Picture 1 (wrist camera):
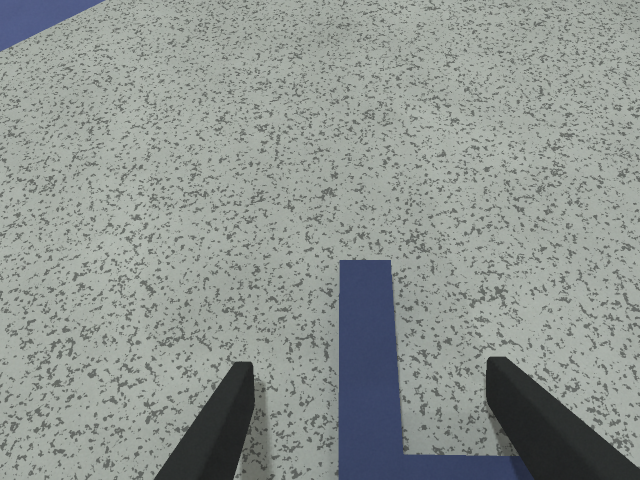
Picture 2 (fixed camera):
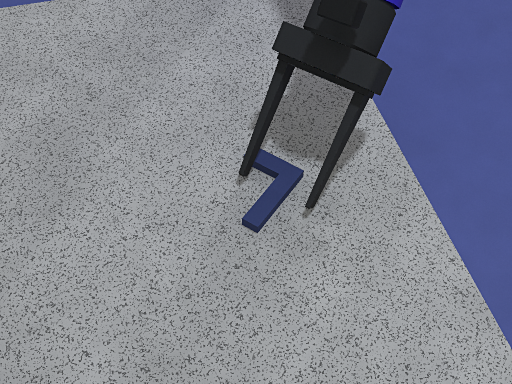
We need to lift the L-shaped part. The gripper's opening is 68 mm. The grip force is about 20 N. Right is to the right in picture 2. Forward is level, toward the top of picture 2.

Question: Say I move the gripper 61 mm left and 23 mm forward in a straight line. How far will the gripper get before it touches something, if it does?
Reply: About 25 mm
